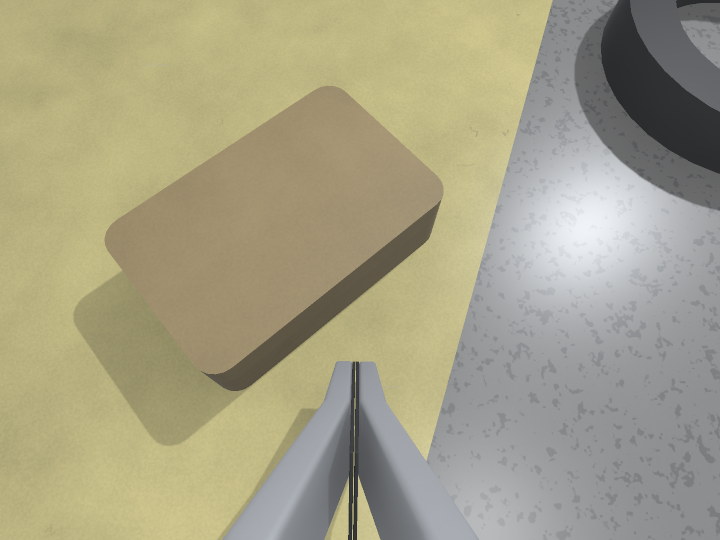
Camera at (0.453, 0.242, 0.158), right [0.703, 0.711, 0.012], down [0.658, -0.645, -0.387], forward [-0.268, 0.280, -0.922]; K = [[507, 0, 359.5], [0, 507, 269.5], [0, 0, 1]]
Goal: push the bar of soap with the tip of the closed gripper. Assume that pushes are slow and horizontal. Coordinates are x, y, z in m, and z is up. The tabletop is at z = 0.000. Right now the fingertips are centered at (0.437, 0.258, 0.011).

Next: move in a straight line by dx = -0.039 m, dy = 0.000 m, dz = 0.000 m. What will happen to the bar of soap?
It slides, and turns clockwise by about 20° (seen from above).

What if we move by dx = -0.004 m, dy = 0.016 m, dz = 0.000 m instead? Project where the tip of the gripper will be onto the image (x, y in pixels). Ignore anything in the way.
(383, 346)

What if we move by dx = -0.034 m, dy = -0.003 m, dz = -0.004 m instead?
(270, 326)

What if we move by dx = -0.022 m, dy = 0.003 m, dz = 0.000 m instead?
(312, 335)

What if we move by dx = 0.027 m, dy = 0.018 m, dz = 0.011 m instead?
(475, 415)
